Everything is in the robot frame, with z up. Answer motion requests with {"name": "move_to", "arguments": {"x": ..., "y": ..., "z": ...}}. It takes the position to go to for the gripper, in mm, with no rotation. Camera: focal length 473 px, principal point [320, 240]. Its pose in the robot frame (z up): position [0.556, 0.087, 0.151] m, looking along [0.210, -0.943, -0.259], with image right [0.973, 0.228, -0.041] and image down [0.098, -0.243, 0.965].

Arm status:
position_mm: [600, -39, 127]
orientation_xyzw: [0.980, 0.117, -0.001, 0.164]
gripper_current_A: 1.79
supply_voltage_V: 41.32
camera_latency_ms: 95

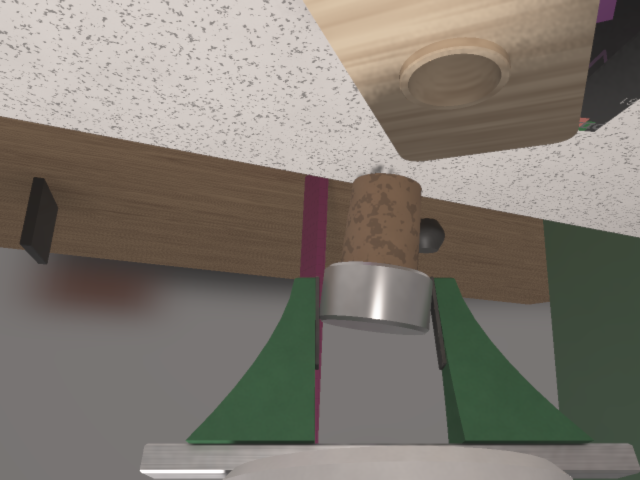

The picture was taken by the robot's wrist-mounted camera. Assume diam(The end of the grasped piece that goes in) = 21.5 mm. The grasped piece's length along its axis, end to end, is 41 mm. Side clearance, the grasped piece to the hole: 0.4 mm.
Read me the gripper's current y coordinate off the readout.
-39
